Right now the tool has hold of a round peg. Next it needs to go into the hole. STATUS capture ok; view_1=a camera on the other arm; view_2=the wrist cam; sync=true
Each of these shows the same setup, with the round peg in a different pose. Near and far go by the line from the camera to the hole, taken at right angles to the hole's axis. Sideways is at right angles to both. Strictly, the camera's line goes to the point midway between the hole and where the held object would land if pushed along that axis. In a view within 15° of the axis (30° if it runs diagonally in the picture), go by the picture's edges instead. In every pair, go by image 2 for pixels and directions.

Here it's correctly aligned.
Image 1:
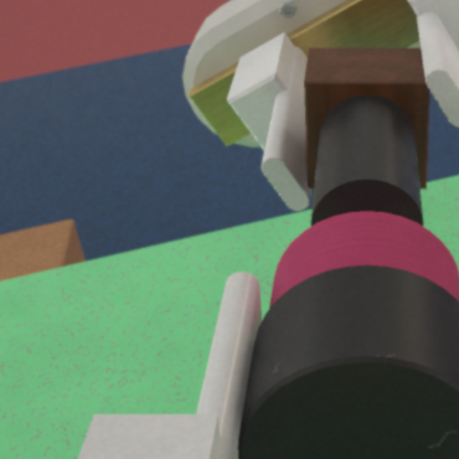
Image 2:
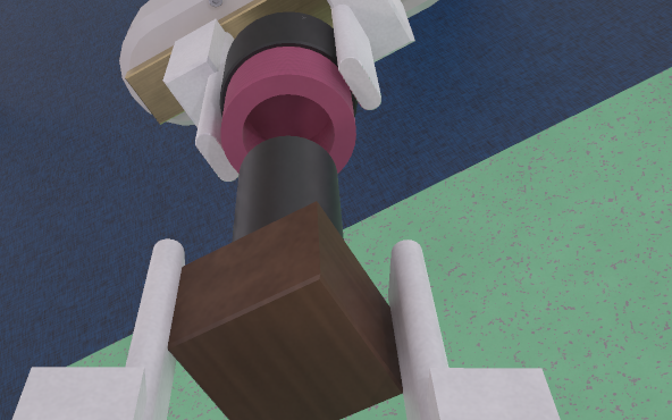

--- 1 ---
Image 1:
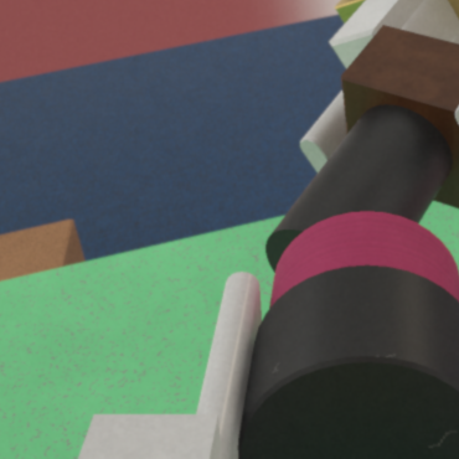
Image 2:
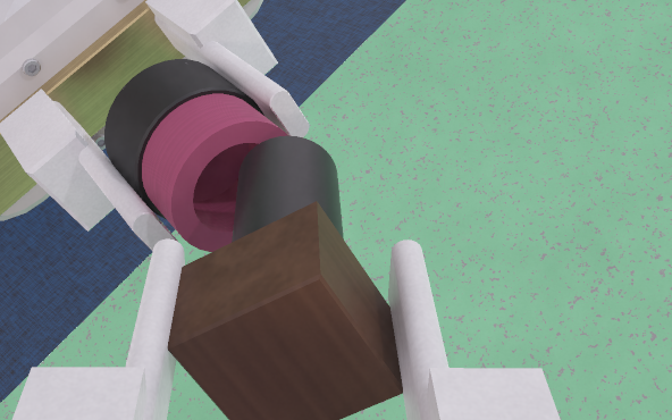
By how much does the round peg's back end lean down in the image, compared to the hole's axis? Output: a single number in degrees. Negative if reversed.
25
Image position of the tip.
(288, 178)
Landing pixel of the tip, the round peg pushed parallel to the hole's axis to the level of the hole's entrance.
(271, 165)
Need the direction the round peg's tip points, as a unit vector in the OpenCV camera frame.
[0.00, -0.45, 0.89]

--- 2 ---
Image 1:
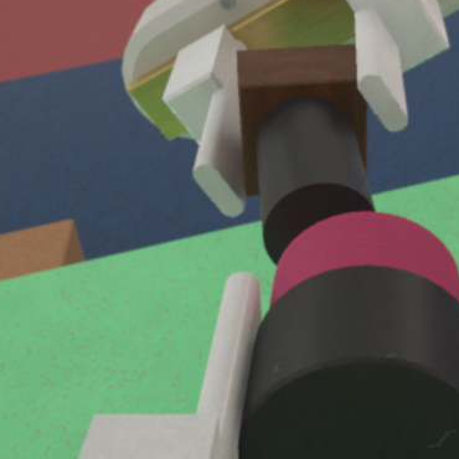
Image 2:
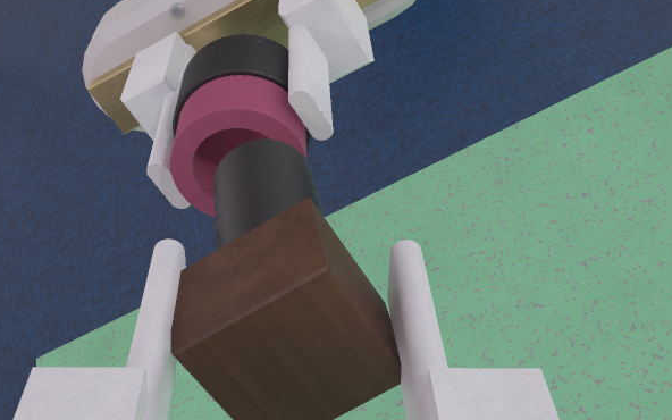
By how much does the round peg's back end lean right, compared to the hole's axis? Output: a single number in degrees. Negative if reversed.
7
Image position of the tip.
(262, 182)
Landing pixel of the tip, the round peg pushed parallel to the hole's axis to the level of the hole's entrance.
(264, 146)
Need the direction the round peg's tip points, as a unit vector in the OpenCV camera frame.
[-0.12, -0.43, 0.90]

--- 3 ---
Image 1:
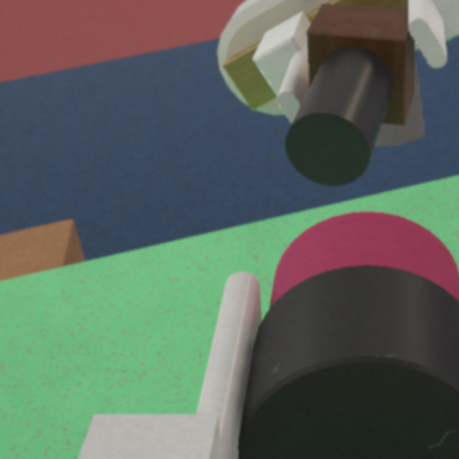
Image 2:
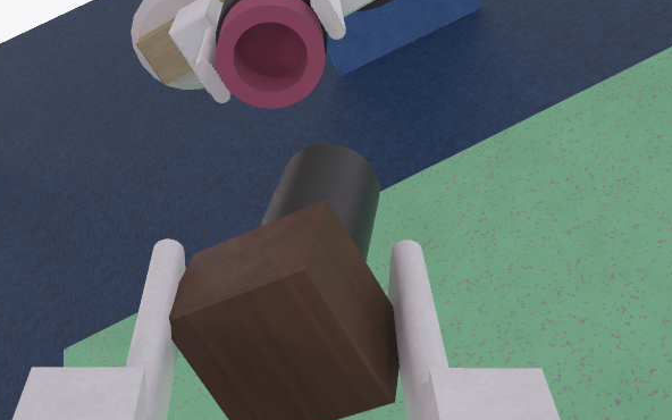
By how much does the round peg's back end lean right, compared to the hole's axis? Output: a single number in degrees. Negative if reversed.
-12
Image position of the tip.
(330, 188)
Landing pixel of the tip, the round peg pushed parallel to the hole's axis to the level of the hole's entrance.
(319, 74)
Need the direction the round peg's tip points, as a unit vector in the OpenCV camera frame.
[0.20, -0.39, 0.90]

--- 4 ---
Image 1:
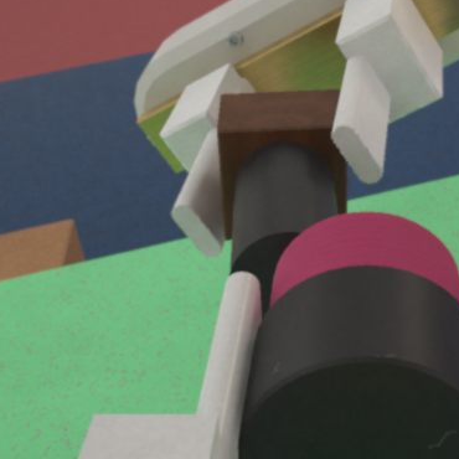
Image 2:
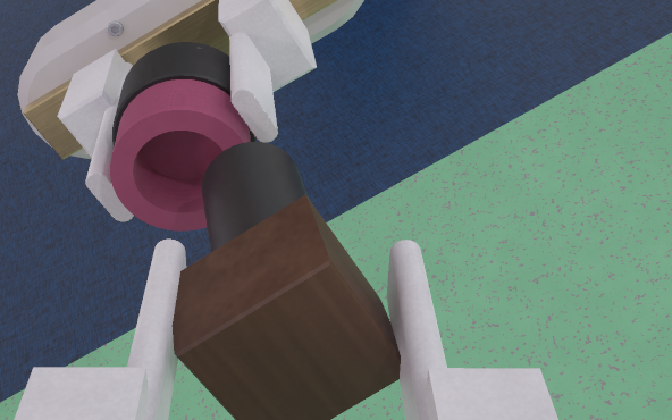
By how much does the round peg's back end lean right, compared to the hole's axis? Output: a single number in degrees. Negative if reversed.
6
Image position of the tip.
(251, 185)
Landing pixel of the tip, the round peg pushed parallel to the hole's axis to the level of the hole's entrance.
(249, 161)
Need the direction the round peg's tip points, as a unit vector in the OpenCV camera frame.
[-0.18, -0.41, 0.90]
